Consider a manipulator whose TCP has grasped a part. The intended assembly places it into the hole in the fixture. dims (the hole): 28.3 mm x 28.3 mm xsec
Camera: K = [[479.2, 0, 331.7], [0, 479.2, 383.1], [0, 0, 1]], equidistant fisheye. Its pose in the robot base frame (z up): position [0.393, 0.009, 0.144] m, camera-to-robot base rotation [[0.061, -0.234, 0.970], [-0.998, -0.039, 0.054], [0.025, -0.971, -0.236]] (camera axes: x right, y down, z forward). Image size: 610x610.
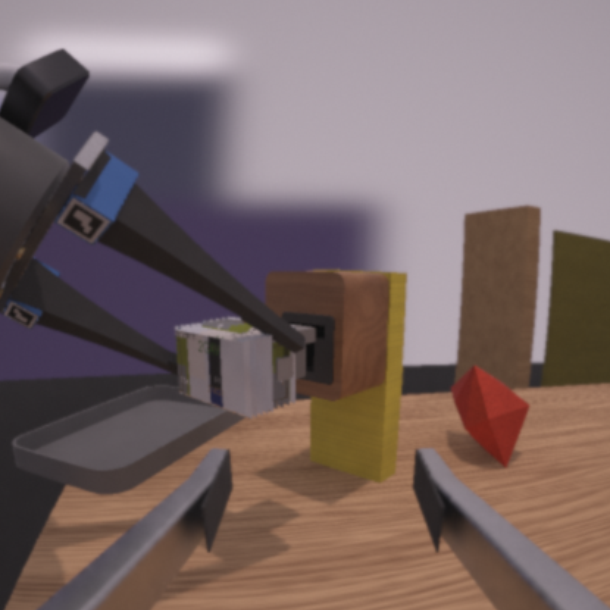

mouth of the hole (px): [305, 347]
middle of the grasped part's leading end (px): [297, 349]
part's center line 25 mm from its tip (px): [263, 357]
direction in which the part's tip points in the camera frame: [0.64, -0.20, 0.74]
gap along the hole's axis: 17 mm
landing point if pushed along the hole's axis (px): [317, 346]
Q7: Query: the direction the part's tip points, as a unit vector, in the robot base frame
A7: [0.81, -0.59, 0.03]
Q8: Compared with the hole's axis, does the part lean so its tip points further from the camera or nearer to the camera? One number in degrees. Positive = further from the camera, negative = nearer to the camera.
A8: -3
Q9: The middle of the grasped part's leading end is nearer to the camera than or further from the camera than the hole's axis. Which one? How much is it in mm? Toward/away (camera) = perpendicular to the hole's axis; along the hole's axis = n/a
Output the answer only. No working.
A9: 9 mm nearer
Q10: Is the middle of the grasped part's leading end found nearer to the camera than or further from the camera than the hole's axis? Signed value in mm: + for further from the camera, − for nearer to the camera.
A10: -9
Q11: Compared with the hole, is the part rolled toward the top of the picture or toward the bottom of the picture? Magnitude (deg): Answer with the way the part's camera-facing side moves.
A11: 1 degree down
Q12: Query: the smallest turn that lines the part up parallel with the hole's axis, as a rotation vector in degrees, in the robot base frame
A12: [1, 2, 2]
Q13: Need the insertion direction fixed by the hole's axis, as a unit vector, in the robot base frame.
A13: [0.83, -0.55, 0.00]
